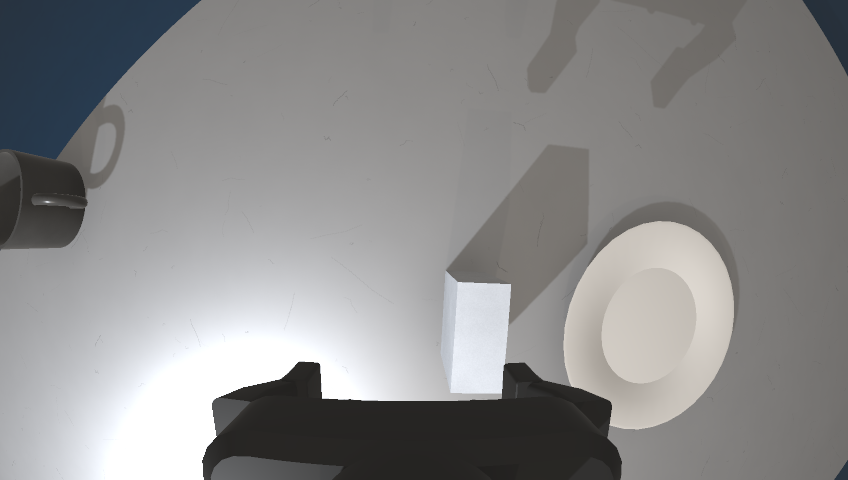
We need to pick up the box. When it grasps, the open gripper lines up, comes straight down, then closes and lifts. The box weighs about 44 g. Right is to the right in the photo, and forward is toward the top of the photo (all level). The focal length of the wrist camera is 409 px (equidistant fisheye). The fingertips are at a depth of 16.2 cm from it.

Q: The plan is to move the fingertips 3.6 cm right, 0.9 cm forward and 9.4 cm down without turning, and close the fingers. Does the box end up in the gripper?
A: Yes
